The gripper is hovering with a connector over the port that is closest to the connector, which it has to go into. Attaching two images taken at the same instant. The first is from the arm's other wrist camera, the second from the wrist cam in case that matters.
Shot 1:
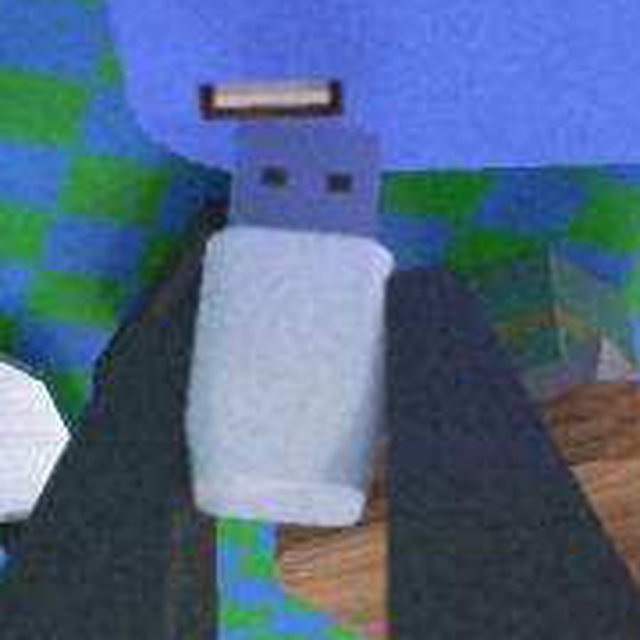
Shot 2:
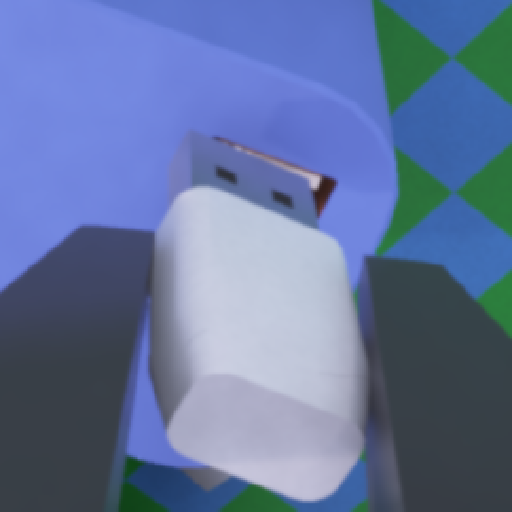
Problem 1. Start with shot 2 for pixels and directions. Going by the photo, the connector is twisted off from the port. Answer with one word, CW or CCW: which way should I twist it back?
CCW
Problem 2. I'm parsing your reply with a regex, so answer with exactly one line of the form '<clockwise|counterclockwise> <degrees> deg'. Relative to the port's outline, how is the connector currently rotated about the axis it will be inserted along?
clockwise 5.9 deg
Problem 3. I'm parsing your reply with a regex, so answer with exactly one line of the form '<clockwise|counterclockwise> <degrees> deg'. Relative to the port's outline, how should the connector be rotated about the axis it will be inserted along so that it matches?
counterclockwise 5.9 deg
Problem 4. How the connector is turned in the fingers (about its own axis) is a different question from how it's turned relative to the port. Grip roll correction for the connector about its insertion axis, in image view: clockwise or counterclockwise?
counterclockwise
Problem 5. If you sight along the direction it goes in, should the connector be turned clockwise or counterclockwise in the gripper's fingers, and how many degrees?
Counterclockwise, 21.8 degrees
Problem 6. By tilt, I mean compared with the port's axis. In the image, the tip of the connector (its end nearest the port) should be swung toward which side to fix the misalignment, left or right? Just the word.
right
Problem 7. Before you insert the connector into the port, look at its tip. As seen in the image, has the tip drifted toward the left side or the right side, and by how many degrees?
The left side, 4.9 degrees
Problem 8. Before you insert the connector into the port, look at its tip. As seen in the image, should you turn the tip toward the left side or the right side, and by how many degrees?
The right side, 4.9 degrees
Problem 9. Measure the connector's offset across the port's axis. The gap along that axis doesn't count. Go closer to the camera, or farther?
Farther.
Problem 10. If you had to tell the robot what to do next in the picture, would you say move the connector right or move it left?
I'd say move it right.
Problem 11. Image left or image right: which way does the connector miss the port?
Image left
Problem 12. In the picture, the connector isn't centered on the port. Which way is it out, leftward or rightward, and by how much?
Leftward, 2 mm
